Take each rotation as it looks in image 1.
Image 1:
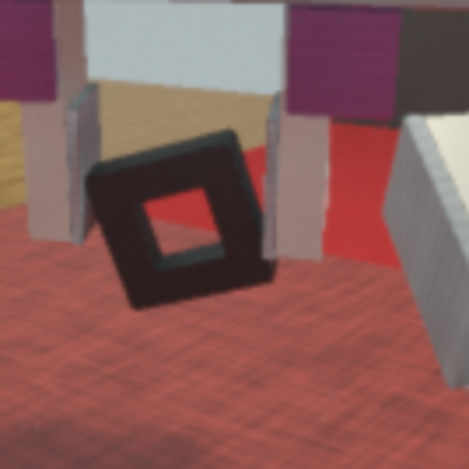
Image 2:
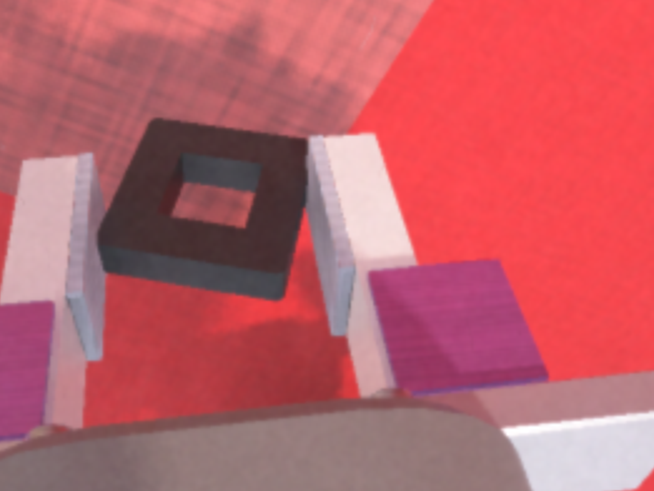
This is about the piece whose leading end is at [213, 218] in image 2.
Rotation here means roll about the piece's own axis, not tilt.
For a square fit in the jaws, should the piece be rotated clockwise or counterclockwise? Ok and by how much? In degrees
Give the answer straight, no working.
clockwise, 18°

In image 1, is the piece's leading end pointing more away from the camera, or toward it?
toward
